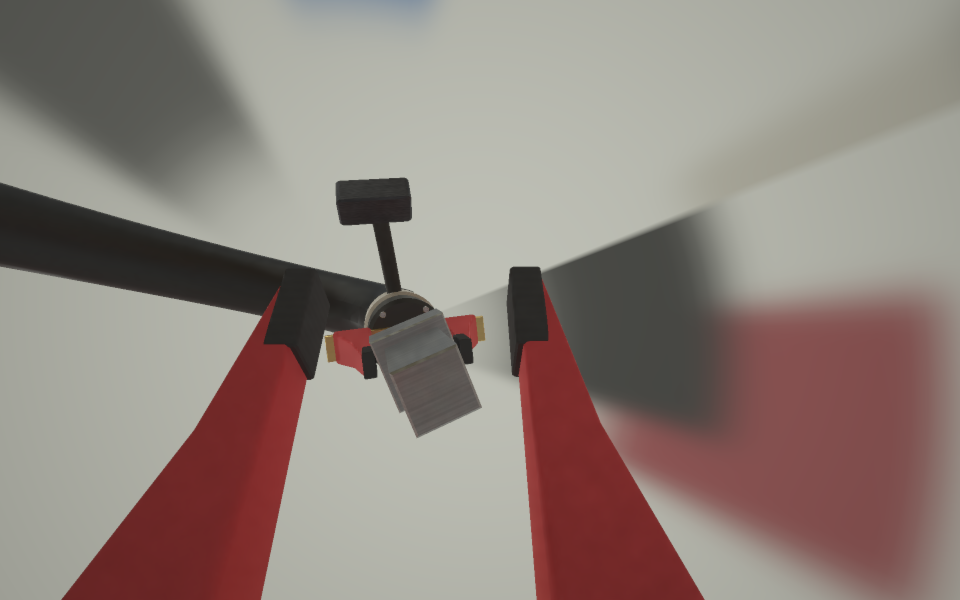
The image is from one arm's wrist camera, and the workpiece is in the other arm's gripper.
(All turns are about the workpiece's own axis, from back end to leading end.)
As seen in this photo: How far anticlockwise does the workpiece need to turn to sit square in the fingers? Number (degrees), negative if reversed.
-16
